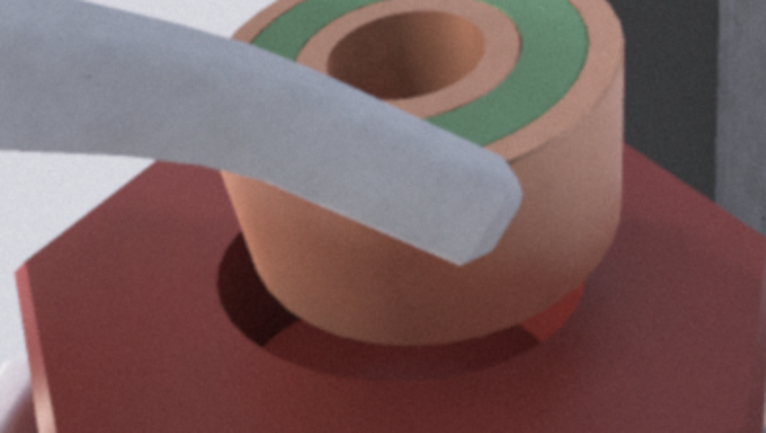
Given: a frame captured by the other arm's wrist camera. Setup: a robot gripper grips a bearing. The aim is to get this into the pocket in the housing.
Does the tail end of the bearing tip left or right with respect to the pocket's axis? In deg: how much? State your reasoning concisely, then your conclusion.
Leading end at (430, 203)
10 mm back along its center line: (418, 129)
If it were straight, that would be at (430, 118)
The difference has a component of 12.7 px left
At about 9.81 px/mm, that's 12.7 / 9.81 = 1.3 mm
Its tail end leans asin(1.3 / 10) = 7° that way, so its leading end points right
=> 7° left

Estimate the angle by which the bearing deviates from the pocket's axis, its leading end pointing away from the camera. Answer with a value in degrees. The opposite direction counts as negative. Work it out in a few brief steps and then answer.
If it were straight, the bearing would be seen about 60° from end-on
It's seen about 49° from end-on
Its tail end leans 60 - 49 = 11° towards the camera, so its leading end points away from the camera
=> 11

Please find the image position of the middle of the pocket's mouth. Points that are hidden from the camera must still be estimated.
(399, 262)

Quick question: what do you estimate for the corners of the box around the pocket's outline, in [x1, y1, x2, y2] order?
[216, 176, 584, 380]

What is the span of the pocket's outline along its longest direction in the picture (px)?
367

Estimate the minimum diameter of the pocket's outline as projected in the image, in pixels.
203

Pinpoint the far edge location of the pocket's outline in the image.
(400, 176)

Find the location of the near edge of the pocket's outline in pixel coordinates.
(397, 381)

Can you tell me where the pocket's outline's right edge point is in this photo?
(582, 259)

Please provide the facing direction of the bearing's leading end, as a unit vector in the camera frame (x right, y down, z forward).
[0.16, 0.71, 0.69]

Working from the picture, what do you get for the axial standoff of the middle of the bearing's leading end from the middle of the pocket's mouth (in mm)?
7.5

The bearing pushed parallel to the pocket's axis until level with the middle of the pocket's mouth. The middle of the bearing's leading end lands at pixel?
(430, 260)
